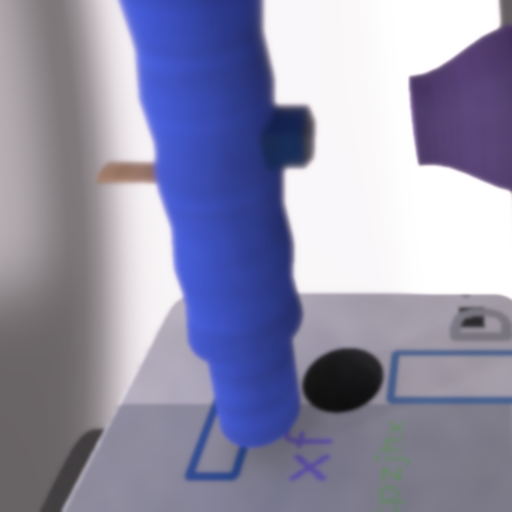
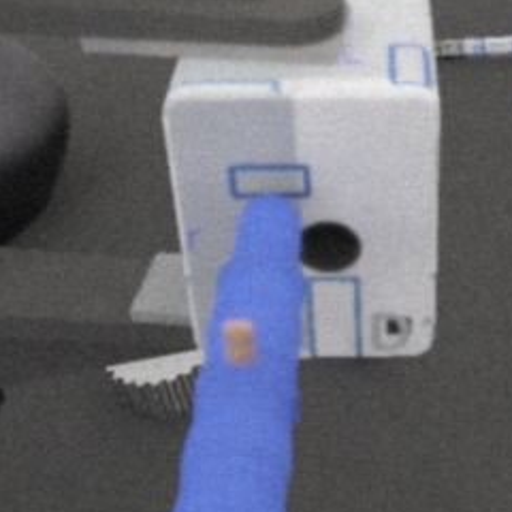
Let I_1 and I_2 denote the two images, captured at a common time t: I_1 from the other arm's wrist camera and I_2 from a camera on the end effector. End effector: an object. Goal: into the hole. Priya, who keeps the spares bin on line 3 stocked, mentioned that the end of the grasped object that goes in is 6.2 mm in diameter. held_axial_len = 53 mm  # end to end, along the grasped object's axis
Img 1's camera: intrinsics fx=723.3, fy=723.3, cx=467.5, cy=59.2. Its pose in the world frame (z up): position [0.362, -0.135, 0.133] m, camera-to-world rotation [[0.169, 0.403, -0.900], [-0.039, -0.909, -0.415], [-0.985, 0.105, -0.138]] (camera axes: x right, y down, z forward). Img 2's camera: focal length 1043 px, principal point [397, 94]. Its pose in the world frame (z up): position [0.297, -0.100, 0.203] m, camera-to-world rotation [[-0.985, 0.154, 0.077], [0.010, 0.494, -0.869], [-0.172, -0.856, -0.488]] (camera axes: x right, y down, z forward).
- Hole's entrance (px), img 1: [343, 378]
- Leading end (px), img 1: [261, 414]
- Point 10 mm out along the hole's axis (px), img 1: [334, 289]
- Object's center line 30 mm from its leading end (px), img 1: [206, 72]
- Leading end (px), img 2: [270, 219]
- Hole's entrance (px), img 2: [328, 247]
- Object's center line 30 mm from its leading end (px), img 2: [235, 472]
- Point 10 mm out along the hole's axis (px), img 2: [323, 315]
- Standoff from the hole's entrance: 2.1 mm
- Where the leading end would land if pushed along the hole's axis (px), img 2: [272, 205]
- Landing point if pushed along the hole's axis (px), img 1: [264, 433]
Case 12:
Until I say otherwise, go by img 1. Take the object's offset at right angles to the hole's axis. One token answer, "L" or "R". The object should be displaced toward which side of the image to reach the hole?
R
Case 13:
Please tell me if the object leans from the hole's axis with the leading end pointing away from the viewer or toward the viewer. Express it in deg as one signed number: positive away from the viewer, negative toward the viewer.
0
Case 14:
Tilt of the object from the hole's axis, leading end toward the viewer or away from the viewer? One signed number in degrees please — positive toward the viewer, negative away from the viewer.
0
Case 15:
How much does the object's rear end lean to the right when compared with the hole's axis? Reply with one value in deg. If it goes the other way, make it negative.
0
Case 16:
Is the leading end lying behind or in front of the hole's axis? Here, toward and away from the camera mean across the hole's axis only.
In front
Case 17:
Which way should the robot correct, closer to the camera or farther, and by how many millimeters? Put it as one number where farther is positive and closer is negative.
+3.5 mm
